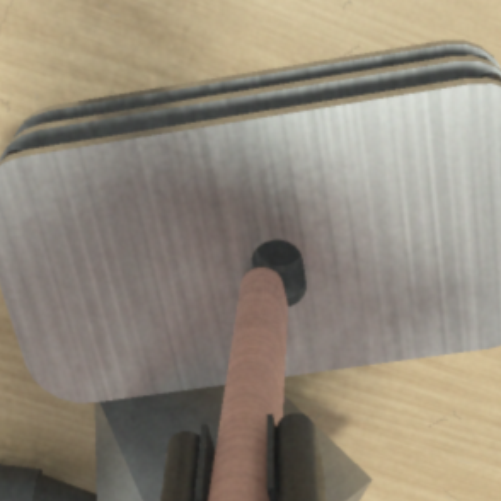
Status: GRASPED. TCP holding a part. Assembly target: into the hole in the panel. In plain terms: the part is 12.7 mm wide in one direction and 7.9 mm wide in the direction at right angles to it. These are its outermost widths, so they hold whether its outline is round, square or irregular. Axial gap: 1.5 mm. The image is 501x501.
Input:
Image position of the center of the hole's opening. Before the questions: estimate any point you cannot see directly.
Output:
(279, 274)

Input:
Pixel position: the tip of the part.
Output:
(264, 297)

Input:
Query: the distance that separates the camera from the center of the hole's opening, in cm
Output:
18.9 cm

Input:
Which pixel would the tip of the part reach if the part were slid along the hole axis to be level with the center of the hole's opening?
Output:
(264, 293)

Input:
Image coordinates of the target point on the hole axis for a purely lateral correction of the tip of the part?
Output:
(279, 278)

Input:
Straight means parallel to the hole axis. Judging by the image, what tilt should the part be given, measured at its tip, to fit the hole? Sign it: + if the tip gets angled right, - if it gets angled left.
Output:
-2°

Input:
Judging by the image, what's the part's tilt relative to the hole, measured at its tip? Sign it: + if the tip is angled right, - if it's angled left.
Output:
2°

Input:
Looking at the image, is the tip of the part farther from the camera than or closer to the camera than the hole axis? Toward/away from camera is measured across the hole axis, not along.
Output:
Farther

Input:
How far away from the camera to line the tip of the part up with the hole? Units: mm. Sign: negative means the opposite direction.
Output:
-4.0

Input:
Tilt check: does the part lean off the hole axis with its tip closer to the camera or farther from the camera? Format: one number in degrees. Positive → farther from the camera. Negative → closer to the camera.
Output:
2

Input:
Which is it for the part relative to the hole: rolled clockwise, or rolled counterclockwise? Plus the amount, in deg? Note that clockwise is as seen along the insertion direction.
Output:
2 degrees counterclockwise

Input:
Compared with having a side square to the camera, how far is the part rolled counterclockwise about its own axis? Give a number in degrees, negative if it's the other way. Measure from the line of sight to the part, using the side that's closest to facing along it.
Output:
17
